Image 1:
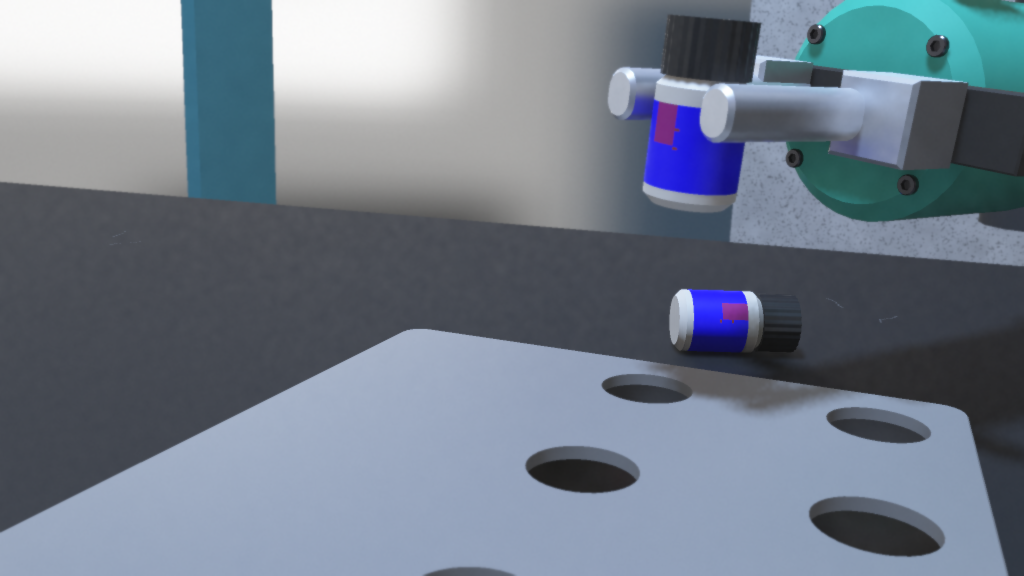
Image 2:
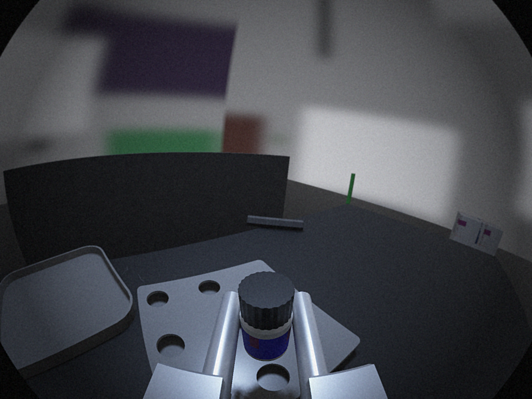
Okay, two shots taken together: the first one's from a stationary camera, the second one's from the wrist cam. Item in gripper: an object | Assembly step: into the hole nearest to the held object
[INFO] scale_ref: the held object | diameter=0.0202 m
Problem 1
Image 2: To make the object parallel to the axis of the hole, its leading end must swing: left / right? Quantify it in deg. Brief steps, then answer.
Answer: Leading end at (266, 345)
30 mm back along its center line: (266, 305)
If it were straight, that would be at (273, 306)
The difference has a component of 7.2 px left
At about 2.74 px/mm, that's 7.2 / 2.74 = 2.6 mm
Its upper end leans asin(2.6 / 30) = 5° that way, so its leading end points right
=> 5° left
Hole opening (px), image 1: (646, 388)
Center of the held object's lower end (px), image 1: (687, 203)
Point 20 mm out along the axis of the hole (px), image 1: (652, 306)
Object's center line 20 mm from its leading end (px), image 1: (700, 112)
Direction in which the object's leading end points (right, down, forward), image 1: [-0.08, 0.95, 0.30]
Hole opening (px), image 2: (273, 376)
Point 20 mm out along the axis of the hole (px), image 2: (277, 365)
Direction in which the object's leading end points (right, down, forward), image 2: [0.00, 0.96, 0.26]
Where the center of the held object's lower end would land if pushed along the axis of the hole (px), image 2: (259, 376)
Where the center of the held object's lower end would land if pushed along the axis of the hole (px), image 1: (671, 399)
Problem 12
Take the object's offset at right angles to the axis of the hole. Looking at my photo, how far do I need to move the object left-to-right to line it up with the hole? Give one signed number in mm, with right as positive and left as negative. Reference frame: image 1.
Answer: -6.0 mm
